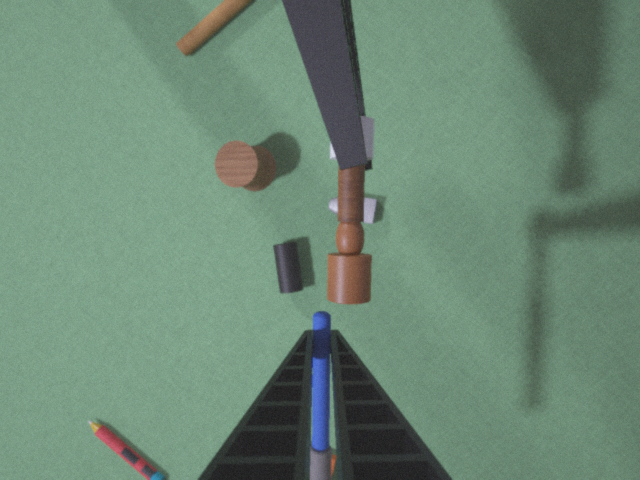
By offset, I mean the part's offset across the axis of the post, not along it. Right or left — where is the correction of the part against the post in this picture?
Left
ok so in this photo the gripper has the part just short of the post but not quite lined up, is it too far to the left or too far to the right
too far to the right
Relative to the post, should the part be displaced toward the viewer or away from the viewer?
Away from the viewer
